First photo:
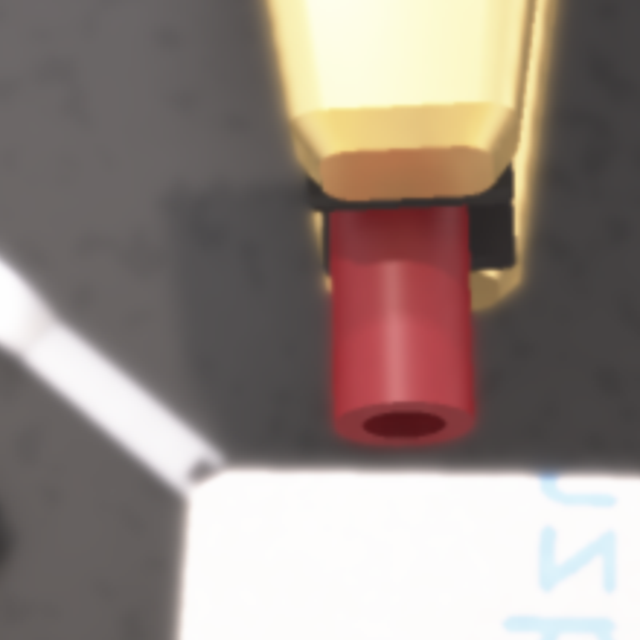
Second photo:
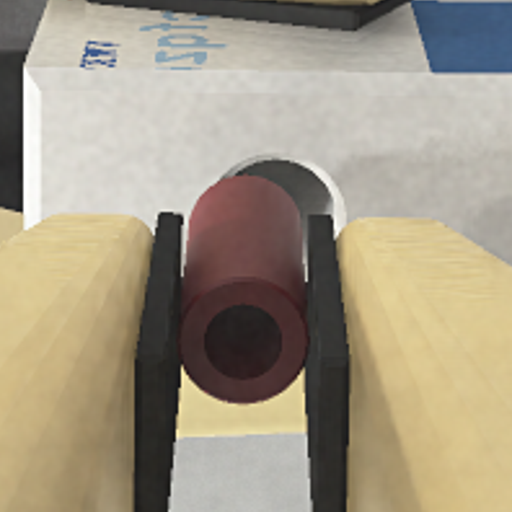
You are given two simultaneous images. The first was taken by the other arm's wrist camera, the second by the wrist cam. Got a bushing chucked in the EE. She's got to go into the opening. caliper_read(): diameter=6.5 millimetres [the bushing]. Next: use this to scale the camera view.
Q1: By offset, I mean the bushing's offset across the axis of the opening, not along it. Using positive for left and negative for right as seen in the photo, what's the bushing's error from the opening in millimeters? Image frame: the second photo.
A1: +1.8 mm
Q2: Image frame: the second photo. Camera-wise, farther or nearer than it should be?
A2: Nearer
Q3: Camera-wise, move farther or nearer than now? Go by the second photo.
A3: Farther
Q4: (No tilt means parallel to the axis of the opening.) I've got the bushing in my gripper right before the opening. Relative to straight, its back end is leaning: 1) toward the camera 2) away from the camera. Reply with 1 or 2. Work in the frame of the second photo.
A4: 1
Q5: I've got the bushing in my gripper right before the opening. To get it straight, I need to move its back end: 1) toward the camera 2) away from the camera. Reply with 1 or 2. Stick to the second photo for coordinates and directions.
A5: 2
